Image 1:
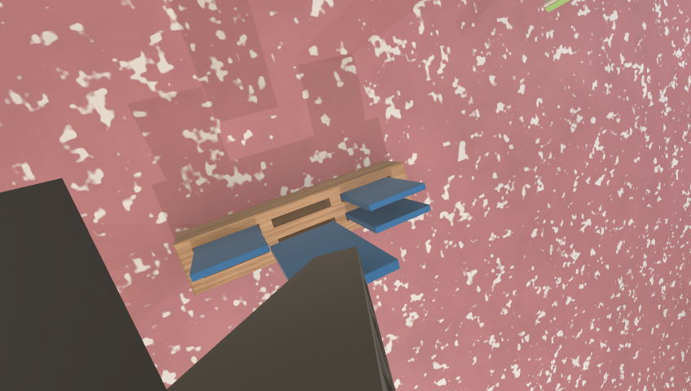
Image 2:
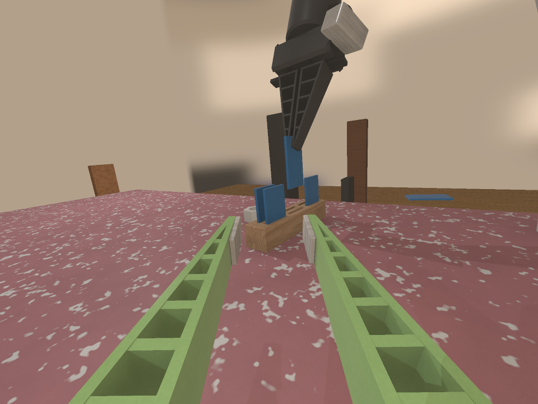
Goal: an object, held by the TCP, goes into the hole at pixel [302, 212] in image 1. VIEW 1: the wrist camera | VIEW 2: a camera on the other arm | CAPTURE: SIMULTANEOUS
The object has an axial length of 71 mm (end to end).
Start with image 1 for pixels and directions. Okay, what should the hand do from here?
Move the object 7.2 mm to the right and 6.8 mm toward the top of the picture. Then push it straight in.
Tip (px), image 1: (303, 236)
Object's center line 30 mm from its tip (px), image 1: (319, 251)
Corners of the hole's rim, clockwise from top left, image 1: (270, 219), (328, 197), (331, 206), (273, 228)
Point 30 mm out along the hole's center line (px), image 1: (315, 222)
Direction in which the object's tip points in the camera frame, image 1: [-0.37, -0.13, 0.92]
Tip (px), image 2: (295, 187)
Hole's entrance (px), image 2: (296, 210)
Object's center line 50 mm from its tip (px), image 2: (293, 151)
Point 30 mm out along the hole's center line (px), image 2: (295, 189)
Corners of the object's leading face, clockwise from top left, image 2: (287, 189), (301, 185), (303, 185), (289, 189)
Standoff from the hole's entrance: 31.9 mm
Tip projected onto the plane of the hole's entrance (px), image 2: (296, 208)
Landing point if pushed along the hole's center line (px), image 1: (291, 224)
